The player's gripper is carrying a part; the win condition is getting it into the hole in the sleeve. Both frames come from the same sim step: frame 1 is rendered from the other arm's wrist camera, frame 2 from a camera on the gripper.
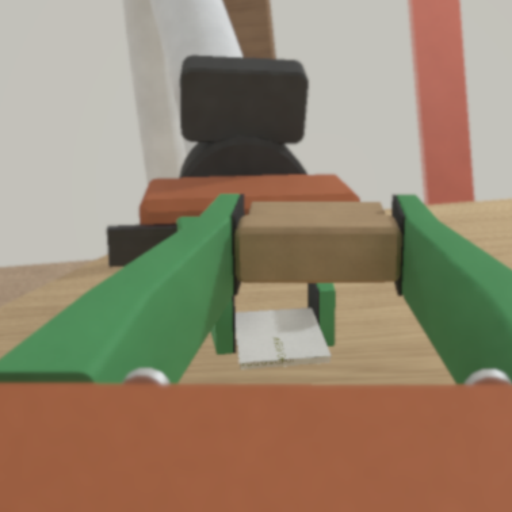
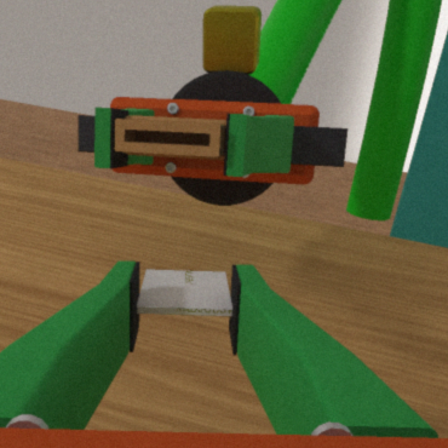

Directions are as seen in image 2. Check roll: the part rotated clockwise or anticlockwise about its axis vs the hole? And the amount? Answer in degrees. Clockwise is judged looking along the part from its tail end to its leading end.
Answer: Anticlockwise, 1°

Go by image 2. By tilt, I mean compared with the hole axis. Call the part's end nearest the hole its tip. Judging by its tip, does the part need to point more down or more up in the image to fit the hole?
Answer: down

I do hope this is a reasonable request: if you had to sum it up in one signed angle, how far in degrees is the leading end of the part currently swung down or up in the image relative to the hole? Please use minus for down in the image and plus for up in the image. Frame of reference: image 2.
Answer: +3°

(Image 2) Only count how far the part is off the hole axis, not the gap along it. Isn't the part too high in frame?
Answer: No

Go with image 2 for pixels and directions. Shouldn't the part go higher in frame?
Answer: Yes

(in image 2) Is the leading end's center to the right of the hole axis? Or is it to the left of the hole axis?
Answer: Right

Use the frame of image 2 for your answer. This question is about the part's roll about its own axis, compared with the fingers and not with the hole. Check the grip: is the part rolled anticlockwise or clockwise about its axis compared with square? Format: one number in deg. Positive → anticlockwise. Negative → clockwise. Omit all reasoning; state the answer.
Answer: 0

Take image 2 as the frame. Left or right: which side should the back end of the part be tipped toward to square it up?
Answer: Left
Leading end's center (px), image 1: (286, 362)
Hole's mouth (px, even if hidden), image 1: (316, 220)
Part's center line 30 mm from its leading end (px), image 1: (273, 315)
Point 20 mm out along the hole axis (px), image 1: (315, 197)
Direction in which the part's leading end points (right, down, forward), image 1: [0.18, 0.21, -0.96]
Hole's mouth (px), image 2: (166, 137)
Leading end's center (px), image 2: (185, 273)
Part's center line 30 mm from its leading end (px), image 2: (184, 308)
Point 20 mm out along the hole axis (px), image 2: (151, 137)
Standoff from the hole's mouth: 2 mm
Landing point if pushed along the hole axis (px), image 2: (186, 272)
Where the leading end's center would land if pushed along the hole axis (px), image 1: (285, 366)

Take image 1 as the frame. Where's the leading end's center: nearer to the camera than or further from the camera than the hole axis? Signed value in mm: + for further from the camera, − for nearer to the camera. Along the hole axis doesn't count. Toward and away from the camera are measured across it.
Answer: 40
